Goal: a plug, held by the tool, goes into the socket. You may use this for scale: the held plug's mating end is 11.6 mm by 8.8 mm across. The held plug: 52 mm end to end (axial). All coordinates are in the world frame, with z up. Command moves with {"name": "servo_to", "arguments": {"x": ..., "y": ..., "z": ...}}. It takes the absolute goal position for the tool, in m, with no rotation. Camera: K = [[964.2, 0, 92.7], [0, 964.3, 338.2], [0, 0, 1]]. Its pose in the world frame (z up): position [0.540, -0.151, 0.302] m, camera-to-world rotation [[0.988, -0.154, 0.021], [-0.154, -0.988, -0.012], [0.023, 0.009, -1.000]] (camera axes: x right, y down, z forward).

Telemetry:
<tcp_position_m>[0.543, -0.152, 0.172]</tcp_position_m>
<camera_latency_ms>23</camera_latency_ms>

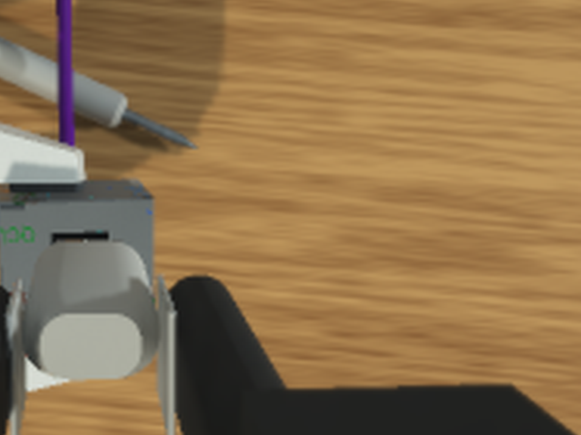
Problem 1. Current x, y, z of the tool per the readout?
[0.543, -0.152, 0.172]
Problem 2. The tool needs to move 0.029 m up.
{"name": "servo_to", "arguments": {"x": 0.543, "y": -0.152, "z": 0.201}}
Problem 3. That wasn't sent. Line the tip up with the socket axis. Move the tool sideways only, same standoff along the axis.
{"name": "servo_to", "arguments": {"x": 0.543, "y": -0.158, "z": 0.170}}
